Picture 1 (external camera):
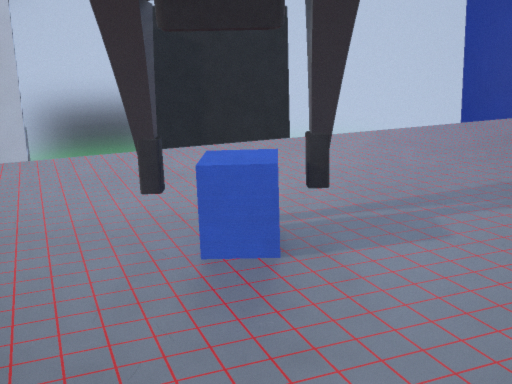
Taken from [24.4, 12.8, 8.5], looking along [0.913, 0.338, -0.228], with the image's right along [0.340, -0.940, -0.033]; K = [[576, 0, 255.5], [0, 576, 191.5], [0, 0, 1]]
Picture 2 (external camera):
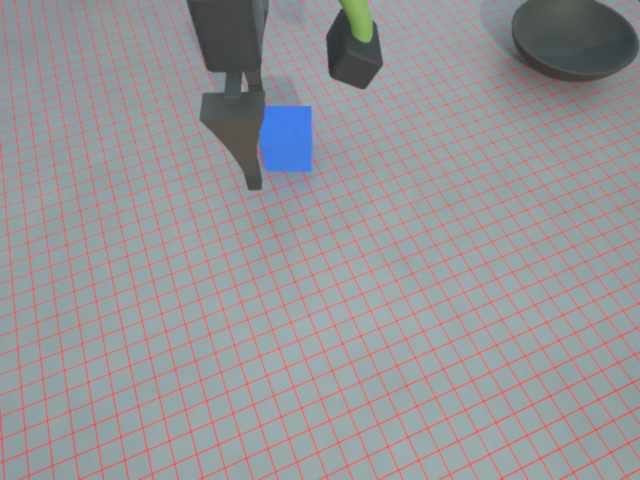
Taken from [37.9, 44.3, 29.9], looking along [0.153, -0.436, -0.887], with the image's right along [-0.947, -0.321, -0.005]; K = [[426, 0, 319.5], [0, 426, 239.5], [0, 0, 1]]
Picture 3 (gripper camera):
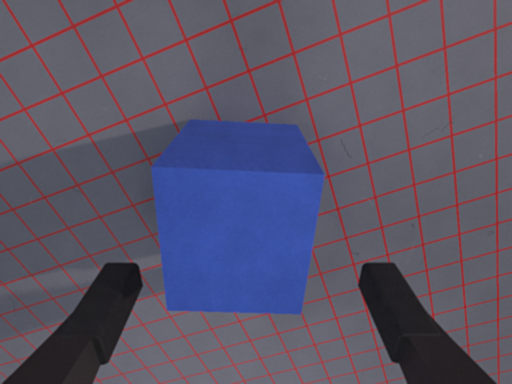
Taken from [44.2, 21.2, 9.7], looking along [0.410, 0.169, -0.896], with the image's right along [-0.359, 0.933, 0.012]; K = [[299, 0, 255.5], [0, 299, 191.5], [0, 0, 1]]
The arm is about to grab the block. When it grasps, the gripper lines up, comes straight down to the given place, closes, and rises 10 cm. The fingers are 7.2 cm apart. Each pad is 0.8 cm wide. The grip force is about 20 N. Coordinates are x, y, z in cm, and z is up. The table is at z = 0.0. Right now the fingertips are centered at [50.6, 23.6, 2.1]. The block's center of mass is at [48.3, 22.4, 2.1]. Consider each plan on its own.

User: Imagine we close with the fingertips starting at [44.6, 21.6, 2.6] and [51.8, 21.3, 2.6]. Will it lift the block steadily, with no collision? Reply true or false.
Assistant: true

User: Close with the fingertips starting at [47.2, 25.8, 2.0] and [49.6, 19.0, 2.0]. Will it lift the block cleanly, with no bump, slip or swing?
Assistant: Yes.

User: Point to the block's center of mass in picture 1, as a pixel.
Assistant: [241, 201]

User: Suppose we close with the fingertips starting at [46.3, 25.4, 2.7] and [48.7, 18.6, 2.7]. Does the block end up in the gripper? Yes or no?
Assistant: Yes

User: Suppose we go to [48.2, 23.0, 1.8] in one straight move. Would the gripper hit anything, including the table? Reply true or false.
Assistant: false

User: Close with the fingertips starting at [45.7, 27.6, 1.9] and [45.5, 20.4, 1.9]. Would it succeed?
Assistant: No

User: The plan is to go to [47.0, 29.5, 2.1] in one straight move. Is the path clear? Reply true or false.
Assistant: false

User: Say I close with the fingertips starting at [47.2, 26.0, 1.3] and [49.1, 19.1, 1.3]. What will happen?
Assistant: It's held firmly, and lifts cleanly.

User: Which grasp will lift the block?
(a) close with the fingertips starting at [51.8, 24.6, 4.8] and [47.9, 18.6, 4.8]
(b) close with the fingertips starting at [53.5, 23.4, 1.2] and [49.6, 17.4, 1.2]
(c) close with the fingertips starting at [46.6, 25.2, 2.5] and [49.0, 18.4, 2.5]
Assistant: (c)

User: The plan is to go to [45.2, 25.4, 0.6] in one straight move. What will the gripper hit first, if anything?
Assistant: The block

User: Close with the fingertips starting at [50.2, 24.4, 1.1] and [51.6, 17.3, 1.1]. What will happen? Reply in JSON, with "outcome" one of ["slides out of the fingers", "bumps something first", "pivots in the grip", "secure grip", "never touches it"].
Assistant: {"outcome": "bumps something first"}

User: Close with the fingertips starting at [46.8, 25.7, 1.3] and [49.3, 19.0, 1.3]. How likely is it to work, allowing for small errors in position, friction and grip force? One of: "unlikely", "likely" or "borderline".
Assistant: likely
